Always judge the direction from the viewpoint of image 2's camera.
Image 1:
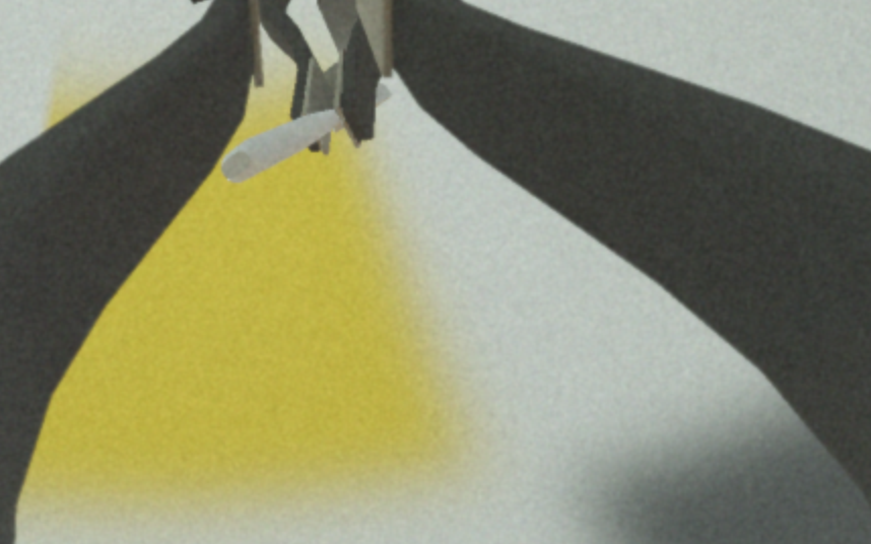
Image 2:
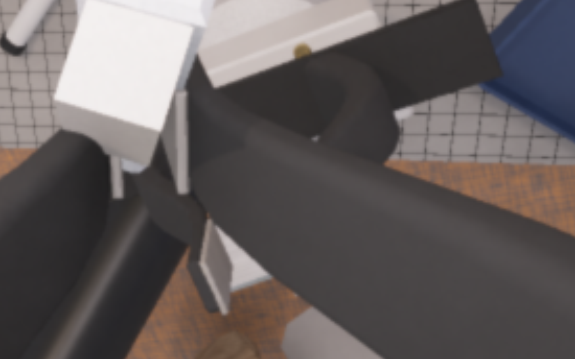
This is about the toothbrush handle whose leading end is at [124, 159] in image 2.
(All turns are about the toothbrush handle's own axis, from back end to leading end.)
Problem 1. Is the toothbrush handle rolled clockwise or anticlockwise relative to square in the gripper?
Clockwise
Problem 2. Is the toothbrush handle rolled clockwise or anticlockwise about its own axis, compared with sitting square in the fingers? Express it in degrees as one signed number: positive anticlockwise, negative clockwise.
-22
